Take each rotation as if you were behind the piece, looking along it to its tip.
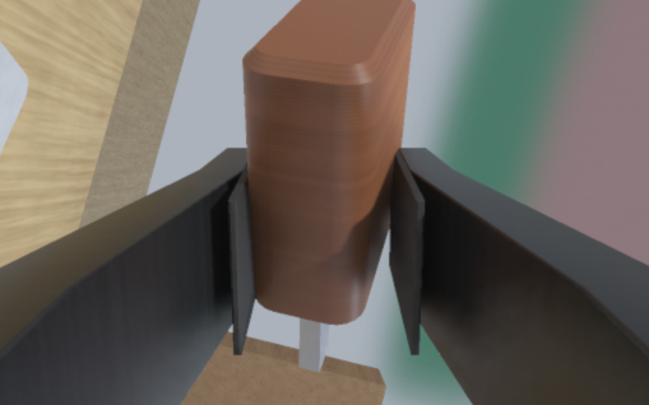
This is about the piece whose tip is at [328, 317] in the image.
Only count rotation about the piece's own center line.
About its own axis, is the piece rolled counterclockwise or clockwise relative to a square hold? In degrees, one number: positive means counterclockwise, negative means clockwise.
-16
